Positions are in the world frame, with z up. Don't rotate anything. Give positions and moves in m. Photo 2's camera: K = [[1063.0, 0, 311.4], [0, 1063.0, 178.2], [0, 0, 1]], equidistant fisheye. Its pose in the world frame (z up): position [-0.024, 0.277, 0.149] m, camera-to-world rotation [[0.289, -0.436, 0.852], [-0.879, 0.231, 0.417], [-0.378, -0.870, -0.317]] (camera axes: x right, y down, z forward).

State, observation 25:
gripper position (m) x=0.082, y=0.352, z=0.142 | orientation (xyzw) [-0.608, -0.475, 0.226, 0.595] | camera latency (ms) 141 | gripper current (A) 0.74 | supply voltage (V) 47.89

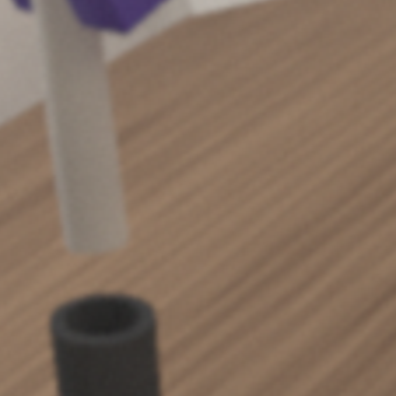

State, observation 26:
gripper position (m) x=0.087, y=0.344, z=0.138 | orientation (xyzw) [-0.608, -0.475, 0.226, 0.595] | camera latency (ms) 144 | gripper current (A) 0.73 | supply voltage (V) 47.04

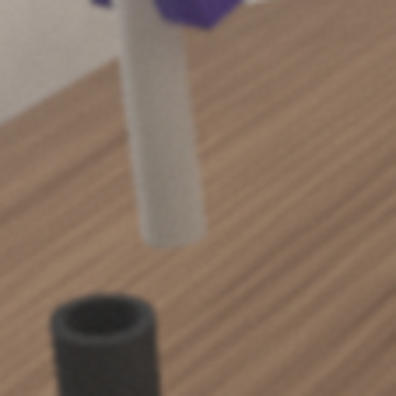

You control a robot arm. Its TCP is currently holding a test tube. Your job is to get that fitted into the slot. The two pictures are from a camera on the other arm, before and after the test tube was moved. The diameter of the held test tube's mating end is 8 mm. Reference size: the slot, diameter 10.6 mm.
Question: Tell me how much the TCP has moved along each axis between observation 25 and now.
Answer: x=0.005, y=-0.008, z=-0.004
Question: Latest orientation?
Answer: [-0.608, -0.475, 0.226, 0.595]
